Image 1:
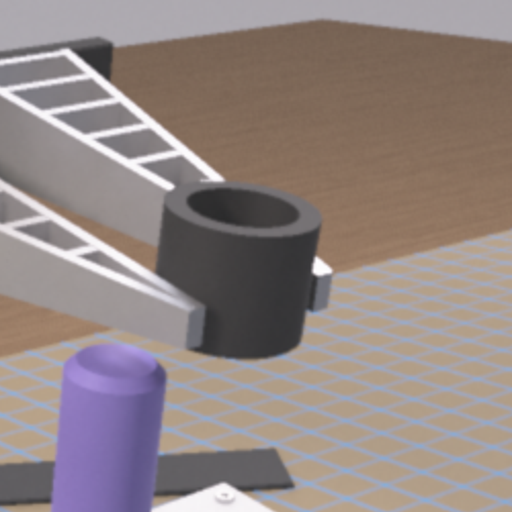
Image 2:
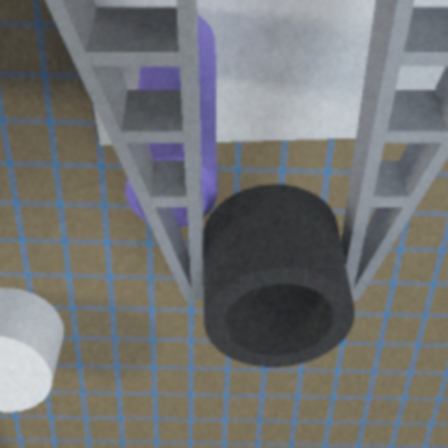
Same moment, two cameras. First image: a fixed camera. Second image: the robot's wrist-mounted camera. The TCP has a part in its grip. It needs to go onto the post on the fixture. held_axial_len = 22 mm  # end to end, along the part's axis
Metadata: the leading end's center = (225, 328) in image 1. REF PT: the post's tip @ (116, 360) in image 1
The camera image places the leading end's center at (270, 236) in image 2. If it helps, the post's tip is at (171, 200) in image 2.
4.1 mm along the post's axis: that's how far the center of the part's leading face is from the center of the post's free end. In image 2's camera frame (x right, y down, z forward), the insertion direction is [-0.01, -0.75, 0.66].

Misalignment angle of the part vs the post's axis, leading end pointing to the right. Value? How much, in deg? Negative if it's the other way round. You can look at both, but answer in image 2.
-1.2

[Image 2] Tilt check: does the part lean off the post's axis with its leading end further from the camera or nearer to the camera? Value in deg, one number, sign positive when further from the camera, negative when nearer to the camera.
0.0

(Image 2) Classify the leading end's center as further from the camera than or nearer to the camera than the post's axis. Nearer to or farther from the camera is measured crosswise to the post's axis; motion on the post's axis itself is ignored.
further

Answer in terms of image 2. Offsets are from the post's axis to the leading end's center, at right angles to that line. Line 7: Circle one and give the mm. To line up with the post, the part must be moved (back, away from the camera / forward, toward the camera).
Forward, toward the camera, 6.0 mm
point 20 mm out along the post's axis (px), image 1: (127, 249)
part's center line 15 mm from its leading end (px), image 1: (237, 245)
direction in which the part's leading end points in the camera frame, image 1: [-0.11, 0.87, 0.49]
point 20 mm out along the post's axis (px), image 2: (167, 274)
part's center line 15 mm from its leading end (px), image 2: (276, 293)
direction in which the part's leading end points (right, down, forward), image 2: [-0.03, -0.75, 0.66]
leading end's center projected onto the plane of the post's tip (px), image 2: (269, 222)
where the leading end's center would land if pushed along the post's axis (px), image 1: (222, 350)

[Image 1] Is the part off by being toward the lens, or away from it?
Away from the lens, 9.1 mm.

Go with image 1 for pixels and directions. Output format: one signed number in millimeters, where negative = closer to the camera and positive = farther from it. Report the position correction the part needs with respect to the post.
-9.1
